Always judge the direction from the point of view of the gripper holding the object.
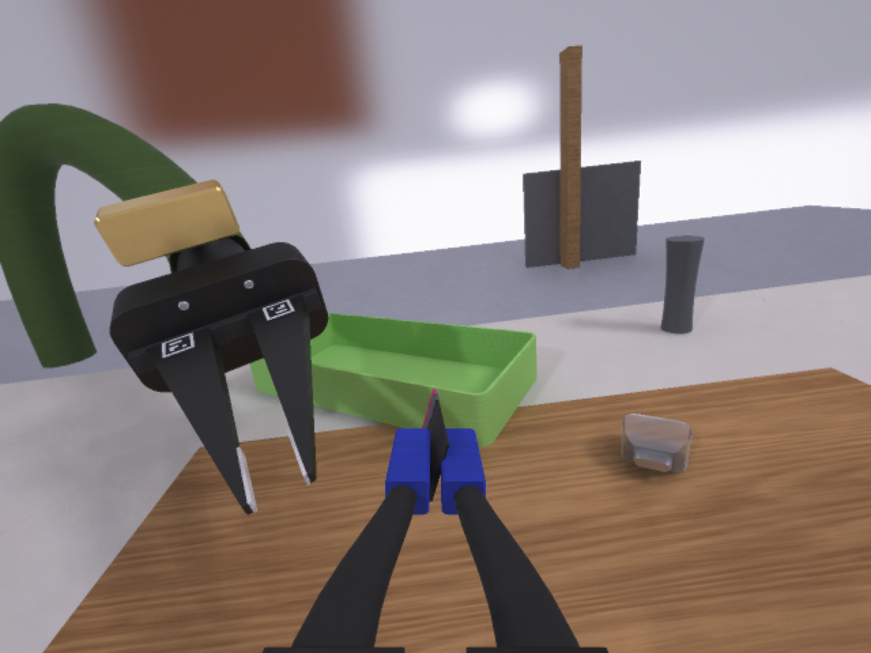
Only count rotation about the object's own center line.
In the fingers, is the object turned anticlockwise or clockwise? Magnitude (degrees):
clockwise, 16°
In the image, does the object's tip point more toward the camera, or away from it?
away
